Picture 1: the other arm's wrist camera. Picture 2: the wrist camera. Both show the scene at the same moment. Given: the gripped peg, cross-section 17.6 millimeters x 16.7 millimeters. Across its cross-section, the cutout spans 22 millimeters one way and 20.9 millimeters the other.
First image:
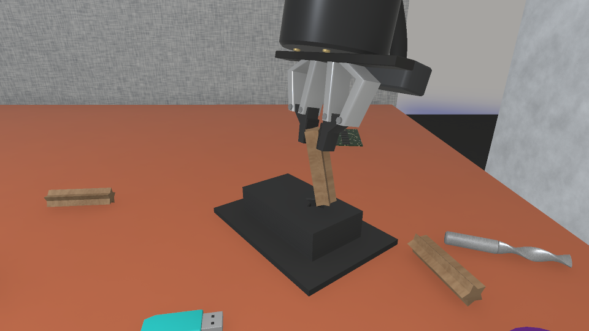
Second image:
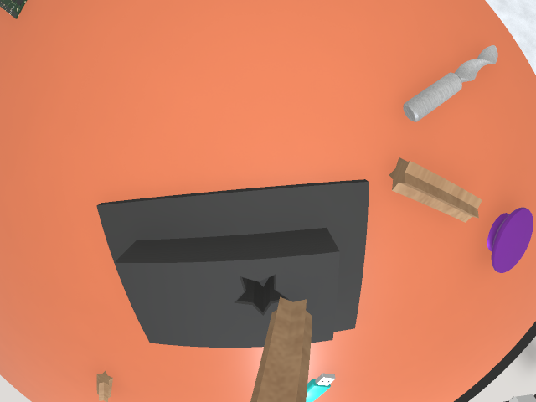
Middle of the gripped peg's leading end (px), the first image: (325,202)
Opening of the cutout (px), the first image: (318,202)
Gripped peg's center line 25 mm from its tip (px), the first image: (320,173)
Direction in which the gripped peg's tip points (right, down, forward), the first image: [0.17, 0.94, 0.28]
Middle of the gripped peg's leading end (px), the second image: (292,310)
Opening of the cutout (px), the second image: (260,294)
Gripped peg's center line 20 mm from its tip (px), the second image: (286,348)
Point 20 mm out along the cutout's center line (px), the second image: (259,327)
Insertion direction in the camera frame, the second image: [-0.01, -0.30, 0.95]
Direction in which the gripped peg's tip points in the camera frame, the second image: [0.17, -0.38, 0.91]
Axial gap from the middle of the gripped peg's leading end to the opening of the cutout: 7 mm
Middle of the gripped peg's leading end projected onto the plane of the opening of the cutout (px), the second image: (291,300)
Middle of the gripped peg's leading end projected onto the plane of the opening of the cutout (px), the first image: (325,209)
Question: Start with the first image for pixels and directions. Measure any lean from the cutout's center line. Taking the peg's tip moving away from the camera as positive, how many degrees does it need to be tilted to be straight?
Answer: 5°
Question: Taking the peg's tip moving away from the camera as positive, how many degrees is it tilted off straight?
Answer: -5°
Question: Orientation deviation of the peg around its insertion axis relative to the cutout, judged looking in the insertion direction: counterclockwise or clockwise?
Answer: clockwise
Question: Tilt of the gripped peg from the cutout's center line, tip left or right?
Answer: Right
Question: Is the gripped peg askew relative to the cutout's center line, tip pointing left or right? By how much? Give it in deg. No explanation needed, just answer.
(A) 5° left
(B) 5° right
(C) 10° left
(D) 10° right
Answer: D
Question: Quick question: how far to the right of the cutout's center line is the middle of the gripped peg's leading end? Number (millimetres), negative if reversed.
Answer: 6
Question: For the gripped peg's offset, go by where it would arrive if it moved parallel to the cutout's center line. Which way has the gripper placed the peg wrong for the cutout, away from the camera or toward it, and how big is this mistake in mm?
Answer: Toward the camera, 13 mm.
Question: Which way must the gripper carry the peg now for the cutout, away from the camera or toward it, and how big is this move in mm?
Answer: Away from the camera, 13 mm.
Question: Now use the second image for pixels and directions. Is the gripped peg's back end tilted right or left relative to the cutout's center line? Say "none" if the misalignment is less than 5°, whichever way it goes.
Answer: Left
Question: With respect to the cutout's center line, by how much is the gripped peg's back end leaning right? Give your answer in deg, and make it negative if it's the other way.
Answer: -10
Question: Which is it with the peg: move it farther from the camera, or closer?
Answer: Move it closer to the camera, 4 mm.
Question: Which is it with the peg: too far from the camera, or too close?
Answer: Too far from the camera, 4 mm.
